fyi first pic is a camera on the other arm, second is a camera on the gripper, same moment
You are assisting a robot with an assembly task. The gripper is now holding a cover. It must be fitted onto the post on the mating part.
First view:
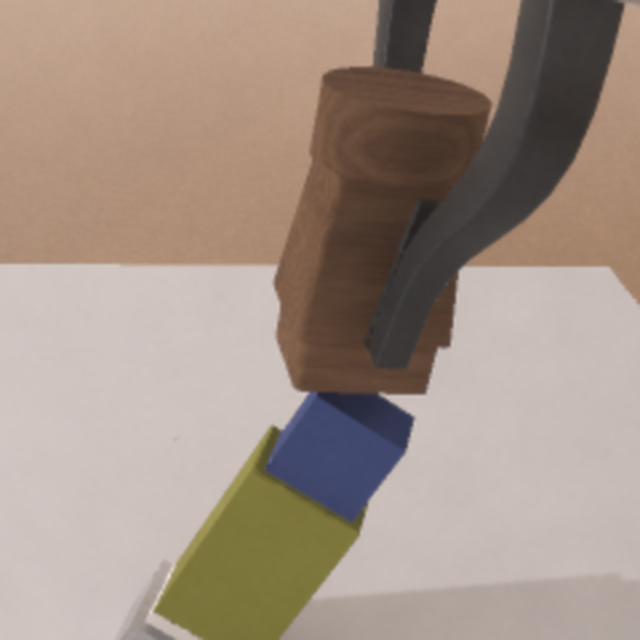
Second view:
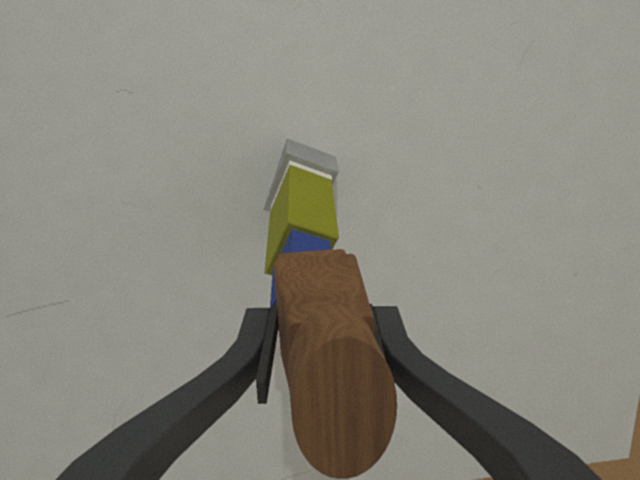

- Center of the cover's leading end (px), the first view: (350, 364)
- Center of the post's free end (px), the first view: (367, 406)
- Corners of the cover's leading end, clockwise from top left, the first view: (273, 333), (401, 339), (428, 395), (294, 392)
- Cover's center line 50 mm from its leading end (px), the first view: (395, 151)
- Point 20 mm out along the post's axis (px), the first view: (415, 340)
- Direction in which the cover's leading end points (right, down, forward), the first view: [-0.21, 0.79, 0.57]
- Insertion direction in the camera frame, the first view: [-0.54, 0.69, 0.48]
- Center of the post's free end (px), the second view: (301, 295)
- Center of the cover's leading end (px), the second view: (313, 292)
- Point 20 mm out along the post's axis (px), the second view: (301, 338)
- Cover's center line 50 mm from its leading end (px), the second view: (335, 376)
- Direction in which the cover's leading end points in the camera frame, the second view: [-0.11, -0.28, 0.95]
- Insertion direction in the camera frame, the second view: [-0.04, -0.59, 0.80]
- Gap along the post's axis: 6.0 mm
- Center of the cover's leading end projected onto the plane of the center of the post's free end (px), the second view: (313, 280)
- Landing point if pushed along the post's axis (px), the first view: (336, 384)
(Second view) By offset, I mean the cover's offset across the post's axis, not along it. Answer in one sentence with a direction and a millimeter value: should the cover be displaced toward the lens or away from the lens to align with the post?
It should be displaced 7.2 mm away from the lens.
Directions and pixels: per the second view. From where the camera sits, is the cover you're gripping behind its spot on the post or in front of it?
In front
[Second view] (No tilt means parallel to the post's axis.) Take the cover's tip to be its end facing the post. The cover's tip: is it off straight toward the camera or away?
Away, by 20°.
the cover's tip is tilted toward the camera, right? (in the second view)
no
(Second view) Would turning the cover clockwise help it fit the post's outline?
Yes.
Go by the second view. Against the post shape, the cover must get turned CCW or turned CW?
CW
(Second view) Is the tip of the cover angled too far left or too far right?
Too far left
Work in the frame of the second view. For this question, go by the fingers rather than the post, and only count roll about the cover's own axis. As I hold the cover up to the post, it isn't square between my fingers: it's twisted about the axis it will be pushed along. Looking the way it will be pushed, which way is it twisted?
Counterclockwise
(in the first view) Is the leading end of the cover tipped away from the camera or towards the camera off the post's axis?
Away
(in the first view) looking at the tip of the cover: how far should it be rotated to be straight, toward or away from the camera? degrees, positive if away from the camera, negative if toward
-7°
